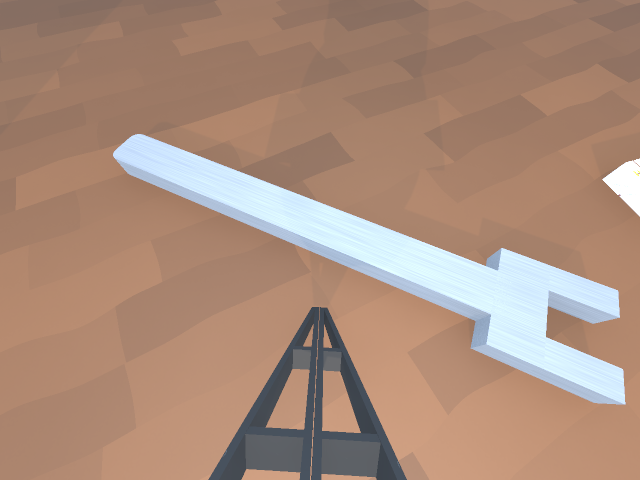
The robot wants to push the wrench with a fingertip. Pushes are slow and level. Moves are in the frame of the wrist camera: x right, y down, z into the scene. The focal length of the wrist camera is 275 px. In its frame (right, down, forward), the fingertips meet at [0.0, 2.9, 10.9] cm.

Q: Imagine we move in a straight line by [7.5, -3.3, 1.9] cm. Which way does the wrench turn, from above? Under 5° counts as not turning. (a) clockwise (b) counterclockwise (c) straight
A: b
